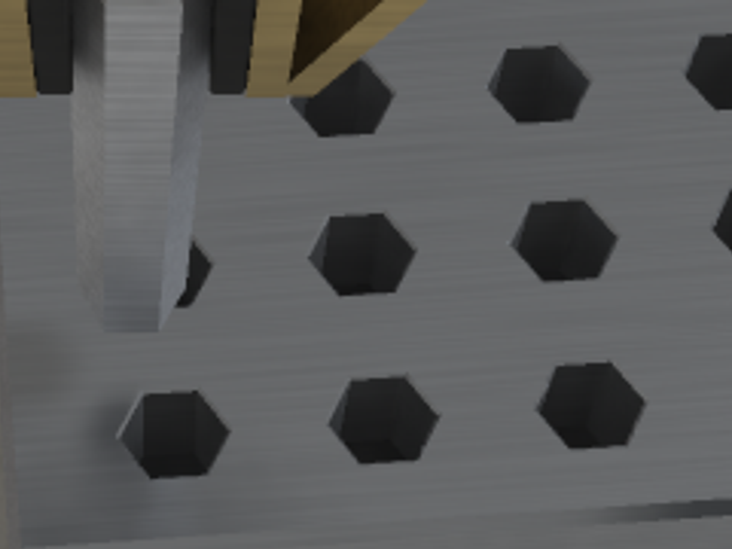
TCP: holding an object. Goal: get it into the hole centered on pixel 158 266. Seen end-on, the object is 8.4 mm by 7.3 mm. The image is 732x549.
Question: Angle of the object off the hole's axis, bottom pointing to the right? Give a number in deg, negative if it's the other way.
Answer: -1

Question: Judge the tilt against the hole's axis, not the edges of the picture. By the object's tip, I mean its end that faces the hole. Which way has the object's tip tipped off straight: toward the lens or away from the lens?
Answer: Away from the lens, by 12°.

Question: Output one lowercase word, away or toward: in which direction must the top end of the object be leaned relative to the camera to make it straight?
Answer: away

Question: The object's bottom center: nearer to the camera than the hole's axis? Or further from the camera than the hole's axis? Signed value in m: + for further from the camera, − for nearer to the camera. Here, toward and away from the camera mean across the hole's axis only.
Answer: -0.0091

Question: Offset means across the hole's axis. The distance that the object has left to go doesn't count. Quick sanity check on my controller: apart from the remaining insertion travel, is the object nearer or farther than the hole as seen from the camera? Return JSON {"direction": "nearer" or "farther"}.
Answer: {"direction": "nearer"}

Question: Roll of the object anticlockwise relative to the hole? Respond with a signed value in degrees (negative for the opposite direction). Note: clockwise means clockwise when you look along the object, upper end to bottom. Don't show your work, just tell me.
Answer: -5

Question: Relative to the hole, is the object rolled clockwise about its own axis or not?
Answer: yes

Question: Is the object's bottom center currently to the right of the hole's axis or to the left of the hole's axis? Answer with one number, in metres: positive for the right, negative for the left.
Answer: -0.0022

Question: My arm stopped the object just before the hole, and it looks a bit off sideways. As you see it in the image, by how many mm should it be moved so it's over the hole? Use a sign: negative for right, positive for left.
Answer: -2.2 mm

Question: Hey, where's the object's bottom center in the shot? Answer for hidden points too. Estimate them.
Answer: [131, 289]

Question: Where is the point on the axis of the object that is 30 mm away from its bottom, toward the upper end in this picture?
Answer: [138, 95]

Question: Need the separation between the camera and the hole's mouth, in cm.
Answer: 17.3 cm

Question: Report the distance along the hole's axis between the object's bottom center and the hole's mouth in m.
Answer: 0.0097 m

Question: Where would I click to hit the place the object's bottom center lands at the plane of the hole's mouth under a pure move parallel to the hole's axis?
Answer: [131, 360]
